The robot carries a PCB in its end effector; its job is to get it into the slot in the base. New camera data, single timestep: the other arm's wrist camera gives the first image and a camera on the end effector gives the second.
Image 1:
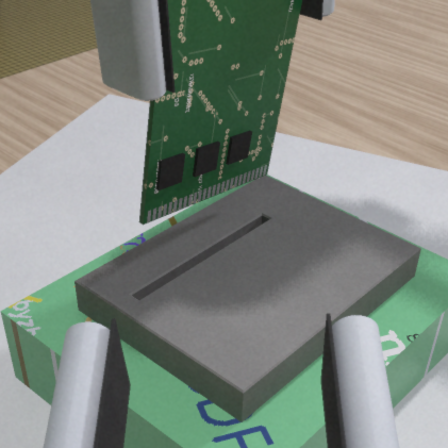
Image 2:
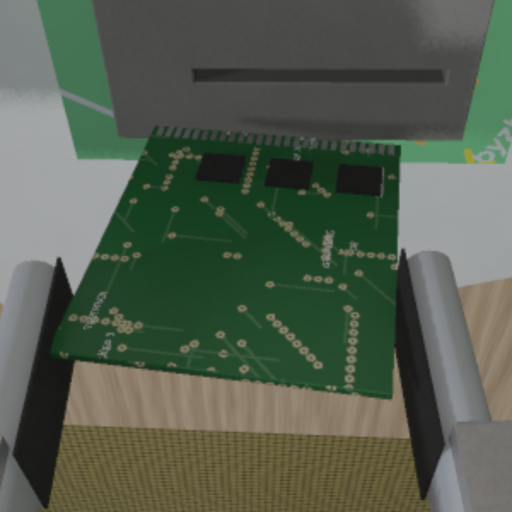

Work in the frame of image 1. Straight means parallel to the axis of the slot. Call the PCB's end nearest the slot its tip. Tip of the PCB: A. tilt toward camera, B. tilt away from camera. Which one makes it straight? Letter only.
B
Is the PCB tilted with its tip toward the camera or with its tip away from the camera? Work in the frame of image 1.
It's tilted 3° with its tip toward the camera.
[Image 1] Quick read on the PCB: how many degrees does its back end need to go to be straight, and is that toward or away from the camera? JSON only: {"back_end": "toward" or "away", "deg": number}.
{"back_end": "toward", "deg": 3}
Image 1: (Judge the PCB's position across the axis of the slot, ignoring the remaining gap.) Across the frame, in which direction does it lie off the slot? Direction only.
right
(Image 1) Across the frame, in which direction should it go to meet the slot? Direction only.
left
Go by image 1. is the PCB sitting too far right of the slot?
yes
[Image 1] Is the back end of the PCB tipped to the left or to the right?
right
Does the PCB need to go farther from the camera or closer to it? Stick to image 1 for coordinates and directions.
Closer to the camera, by 12.2 mm.
